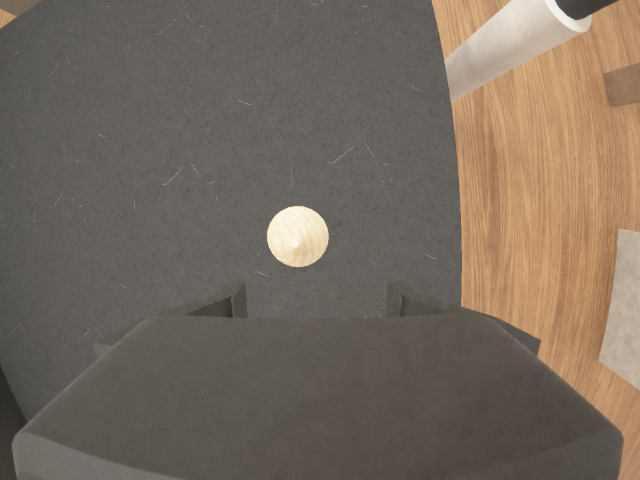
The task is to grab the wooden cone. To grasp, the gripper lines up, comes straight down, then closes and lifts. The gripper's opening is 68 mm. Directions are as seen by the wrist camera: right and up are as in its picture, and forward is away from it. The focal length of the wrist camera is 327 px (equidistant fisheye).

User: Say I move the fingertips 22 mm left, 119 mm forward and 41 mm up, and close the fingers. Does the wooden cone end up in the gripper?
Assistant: No.

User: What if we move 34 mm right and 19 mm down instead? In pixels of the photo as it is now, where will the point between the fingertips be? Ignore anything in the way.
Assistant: [385, 337]

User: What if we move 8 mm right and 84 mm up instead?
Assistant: [332, 127]
